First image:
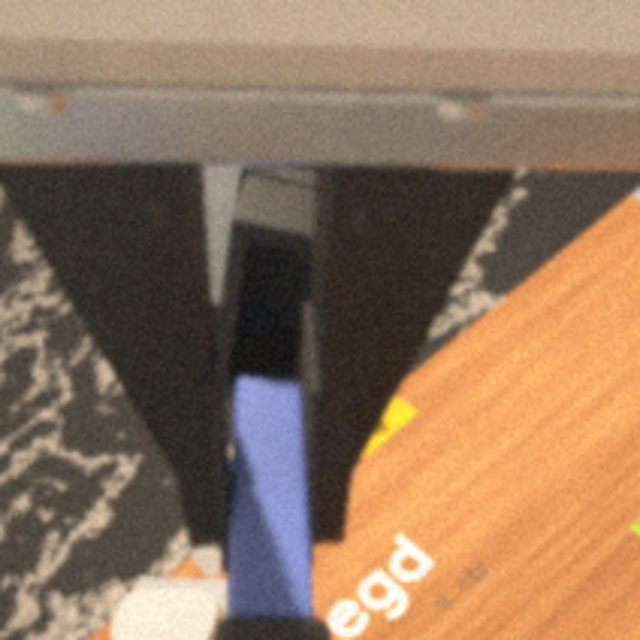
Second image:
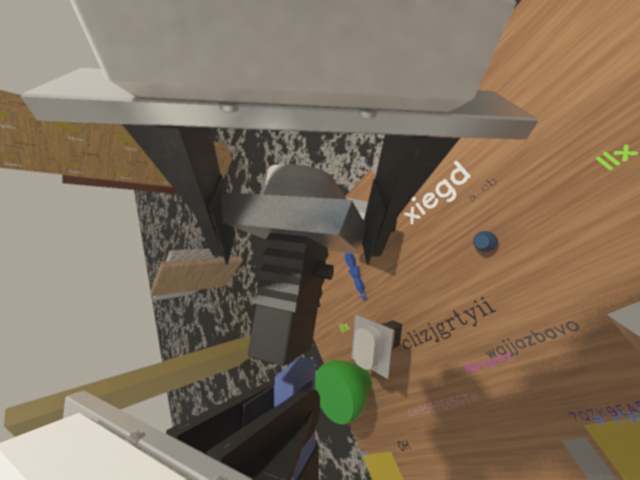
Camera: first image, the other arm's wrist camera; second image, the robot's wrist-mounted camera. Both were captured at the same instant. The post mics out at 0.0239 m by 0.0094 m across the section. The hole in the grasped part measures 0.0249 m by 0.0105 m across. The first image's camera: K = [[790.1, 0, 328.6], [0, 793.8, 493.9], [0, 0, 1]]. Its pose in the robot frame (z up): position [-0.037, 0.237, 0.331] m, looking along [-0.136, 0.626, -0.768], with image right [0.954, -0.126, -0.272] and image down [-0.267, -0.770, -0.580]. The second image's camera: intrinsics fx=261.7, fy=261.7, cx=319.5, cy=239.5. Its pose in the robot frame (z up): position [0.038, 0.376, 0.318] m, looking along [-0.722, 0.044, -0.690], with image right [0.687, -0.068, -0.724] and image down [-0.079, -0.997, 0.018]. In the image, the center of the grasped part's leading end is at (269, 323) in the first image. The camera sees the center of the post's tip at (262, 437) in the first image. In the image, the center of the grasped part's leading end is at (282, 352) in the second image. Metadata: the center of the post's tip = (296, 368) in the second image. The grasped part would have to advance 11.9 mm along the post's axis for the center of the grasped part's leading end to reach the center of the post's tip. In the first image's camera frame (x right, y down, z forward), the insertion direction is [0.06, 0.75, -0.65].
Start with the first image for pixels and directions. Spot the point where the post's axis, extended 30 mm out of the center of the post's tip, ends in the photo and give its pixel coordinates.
(261, 321)

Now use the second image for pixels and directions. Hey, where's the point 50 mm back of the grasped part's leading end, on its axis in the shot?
(302, 235)

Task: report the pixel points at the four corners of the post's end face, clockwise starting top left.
(274, 377), (299, 356), (316, 359), (293, 382)

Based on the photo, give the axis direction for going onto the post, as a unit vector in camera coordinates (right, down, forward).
[0.00, 1.00, -0.04]

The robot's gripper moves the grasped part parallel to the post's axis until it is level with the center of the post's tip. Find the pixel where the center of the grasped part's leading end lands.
(282, 381)

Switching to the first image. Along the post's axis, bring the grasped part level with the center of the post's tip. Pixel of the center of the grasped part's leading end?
(270, 373)

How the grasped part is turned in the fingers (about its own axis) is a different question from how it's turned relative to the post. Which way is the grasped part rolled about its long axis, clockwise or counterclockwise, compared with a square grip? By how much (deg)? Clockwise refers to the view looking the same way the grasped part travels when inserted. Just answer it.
clockwise, 22°

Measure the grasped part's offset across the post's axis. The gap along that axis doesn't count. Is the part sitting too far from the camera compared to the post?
No

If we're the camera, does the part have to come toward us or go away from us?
away from us

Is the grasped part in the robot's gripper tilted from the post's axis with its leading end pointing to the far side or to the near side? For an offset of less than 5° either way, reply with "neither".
near side

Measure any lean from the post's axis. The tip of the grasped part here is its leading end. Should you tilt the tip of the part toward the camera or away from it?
away

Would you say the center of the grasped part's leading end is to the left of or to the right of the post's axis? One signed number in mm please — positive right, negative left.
1.2

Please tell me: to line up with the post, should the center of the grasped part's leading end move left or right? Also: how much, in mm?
left, 1.2 mm

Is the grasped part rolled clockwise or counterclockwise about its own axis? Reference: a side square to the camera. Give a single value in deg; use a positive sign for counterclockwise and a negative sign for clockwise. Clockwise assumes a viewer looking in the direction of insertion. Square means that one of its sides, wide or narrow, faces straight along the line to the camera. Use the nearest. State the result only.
1

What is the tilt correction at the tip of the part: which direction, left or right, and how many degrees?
Right, 5°

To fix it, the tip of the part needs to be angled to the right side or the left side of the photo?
It needs to be angled to the right side.

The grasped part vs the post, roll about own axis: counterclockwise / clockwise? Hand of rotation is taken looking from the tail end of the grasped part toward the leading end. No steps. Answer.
counterclockwise

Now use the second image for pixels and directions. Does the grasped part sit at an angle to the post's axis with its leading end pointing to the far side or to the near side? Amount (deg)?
near side, 5°
